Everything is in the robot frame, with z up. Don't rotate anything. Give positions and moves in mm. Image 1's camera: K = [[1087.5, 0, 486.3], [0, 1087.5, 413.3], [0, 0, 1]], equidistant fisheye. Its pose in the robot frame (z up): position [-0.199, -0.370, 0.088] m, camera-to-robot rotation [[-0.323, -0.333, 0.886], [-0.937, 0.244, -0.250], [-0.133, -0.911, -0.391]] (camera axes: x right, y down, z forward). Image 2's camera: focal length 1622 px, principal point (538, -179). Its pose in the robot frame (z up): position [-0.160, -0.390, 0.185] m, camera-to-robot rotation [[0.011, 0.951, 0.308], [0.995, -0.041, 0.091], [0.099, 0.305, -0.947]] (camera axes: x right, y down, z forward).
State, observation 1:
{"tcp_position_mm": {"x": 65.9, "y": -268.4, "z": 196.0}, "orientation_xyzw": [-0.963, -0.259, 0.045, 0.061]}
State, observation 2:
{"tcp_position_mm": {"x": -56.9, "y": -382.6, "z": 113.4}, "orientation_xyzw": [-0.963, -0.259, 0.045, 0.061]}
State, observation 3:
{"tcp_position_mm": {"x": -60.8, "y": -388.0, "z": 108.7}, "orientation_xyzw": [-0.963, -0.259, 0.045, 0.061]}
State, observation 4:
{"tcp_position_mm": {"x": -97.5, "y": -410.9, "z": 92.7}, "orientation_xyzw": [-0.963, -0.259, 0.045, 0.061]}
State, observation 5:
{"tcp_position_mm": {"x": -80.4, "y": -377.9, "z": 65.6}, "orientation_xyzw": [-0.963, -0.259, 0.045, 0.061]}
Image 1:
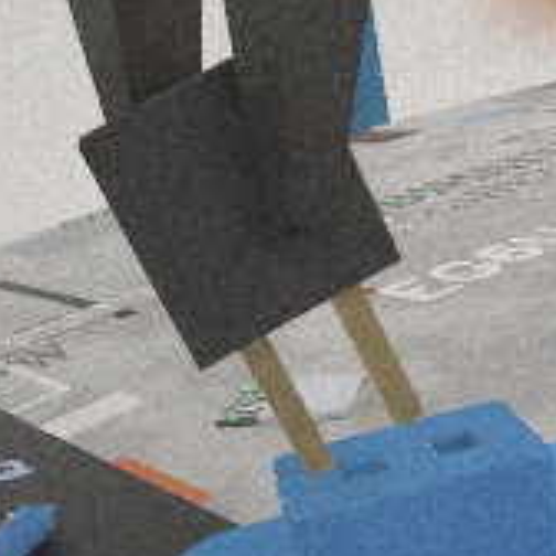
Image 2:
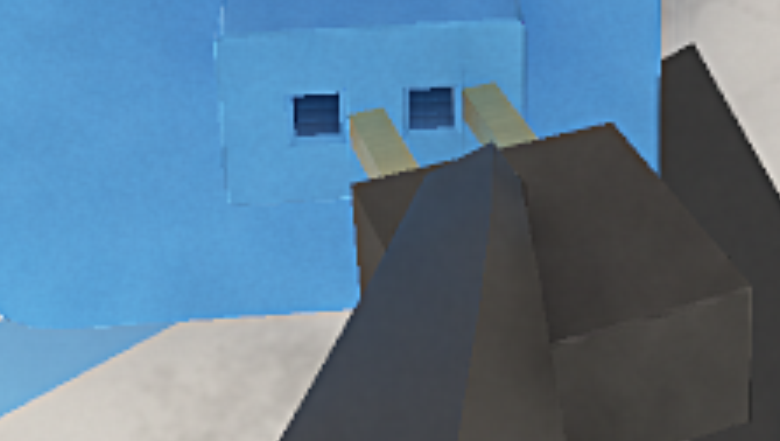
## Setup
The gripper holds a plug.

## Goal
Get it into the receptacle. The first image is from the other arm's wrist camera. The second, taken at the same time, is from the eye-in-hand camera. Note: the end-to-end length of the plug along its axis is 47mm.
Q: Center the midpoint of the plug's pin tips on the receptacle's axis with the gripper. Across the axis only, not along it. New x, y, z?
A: {"x": -78.5, "y": -383.0, "z": 65.6}
